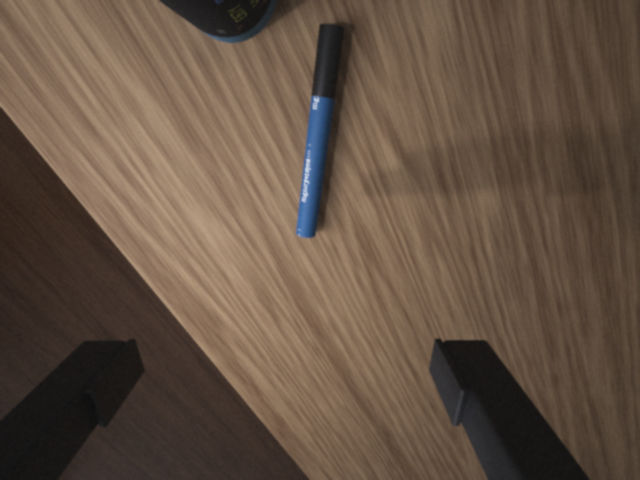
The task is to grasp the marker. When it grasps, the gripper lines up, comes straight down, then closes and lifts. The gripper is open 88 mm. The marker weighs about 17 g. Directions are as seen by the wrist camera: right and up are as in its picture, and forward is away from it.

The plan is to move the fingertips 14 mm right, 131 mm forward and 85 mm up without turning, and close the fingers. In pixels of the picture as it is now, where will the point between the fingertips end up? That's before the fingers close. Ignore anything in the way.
[325, 172]

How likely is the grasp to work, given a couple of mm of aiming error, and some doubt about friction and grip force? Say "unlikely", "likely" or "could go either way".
likely

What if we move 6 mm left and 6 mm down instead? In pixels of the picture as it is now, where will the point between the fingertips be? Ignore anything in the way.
[267, 373]

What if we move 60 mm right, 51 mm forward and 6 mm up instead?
[423, 300]

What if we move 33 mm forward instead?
[295, 323]

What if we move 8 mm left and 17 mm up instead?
[259, 298]

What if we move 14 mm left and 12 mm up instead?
[241, 313]

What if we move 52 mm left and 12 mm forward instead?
[137, 341]
